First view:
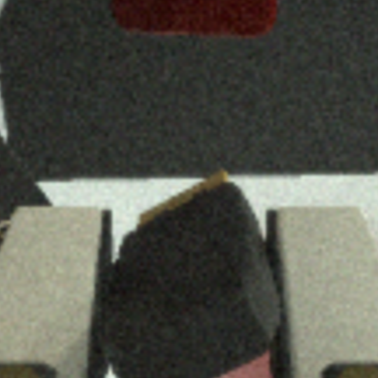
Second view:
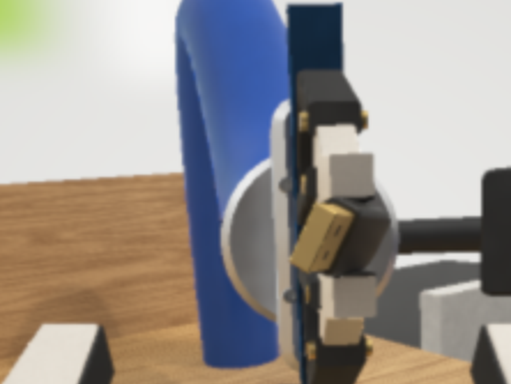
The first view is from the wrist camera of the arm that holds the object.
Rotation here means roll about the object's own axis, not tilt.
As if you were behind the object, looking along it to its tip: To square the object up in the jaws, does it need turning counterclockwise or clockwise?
clockwise
